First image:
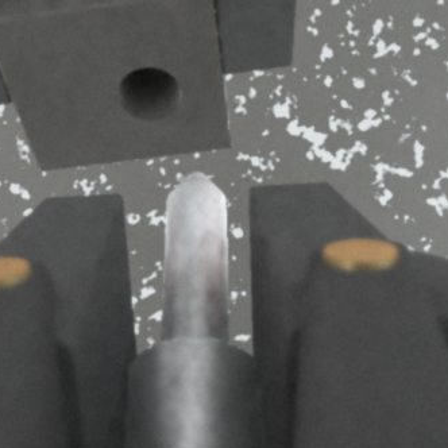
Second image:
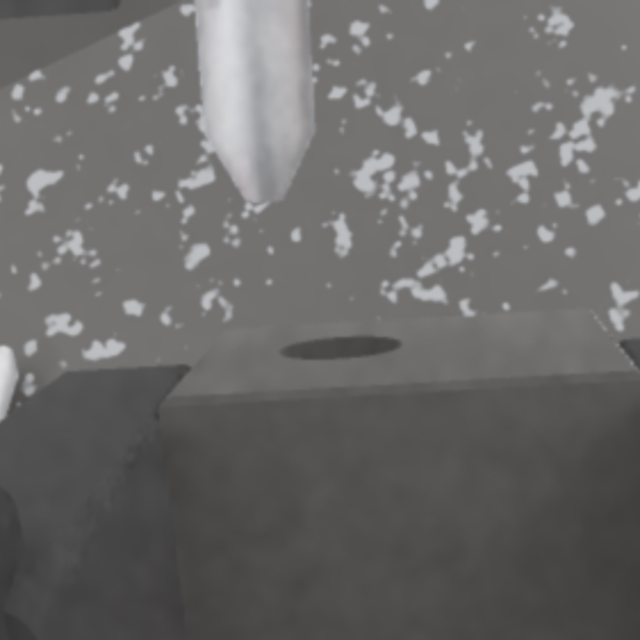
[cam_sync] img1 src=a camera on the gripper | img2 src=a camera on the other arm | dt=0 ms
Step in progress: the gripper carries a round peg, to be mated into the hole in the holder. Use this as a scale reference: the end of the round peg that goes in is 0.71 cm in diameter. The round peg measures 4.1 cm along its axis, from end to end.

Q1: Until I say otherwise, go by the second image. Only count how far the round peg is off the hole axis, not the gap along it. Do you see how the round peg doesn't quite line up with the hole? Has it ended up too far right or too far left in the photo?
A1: It's ended up too far left.
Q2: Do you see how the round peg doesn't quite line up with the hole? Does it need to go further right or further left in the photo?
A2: It needs to go further right.
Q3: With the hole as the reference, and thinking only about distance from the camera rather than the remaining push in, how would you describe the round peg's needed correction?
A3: Closer to the camera
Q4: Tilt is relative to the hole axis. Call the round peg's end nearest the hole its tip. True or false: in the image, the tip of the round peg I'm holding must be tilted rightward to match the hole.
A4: True
